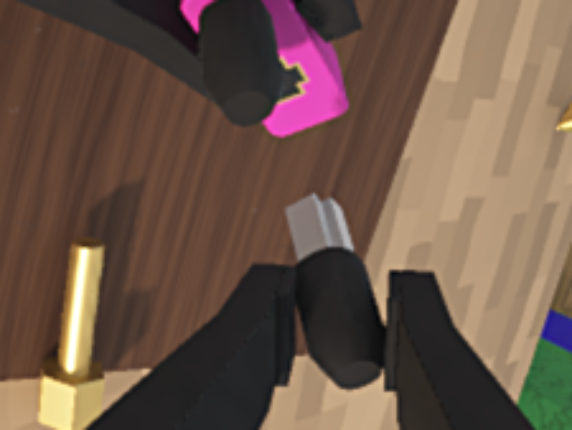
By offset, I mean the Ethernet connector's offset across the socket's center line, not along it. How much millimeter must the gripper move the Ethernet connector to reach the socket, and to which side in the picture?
2.3 mm to the left

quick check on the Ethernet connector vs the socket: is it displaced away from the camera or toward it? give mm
away from the camera, 8.2 mm

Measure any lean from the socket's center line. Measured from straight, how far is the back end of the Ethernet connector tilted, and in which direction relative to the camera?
7°, toward the camera

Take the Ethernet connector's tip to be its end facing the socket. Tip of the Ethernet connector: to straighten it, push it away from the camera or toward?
Toward

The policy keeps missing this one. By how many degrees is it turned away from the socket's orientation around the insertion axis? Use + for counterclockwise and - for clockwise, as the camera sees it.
6°

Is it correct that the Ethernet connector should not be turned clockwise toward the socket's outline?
No

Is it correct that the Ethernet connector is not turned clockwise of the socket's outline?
Yes

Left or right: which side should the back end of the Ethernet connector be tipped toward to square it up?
Left
